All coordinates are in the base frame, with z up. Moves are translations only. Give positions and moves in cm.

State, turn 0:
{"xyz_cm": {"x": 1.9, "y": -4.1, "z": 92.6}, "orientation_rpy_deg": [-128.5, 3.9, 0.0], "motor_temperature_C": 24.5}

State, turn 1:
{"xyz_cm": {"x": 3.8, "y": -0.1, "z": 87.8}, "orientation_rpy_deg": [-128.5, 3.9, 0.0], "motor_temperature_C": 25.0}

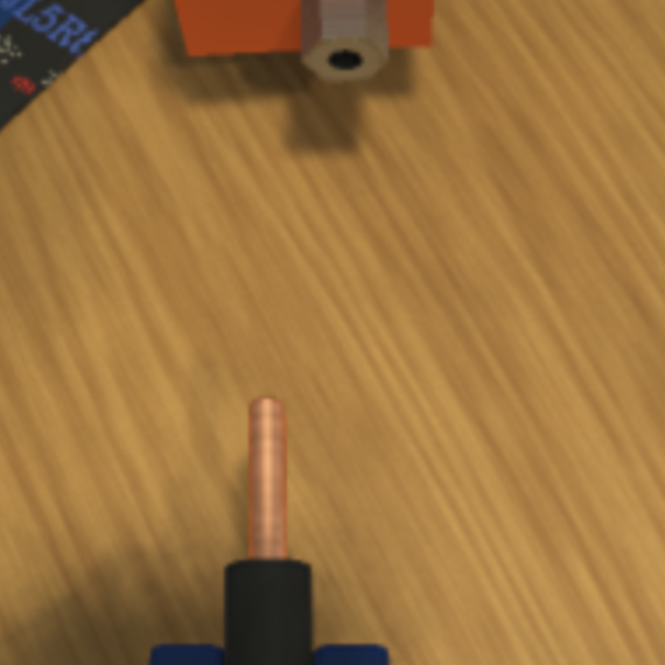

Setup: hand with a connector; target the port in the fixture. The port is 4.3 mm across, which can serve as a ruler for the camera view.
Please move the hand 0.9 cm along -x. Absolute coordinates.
{"x": 2.9, "y": -0.1, "z": 87.8}
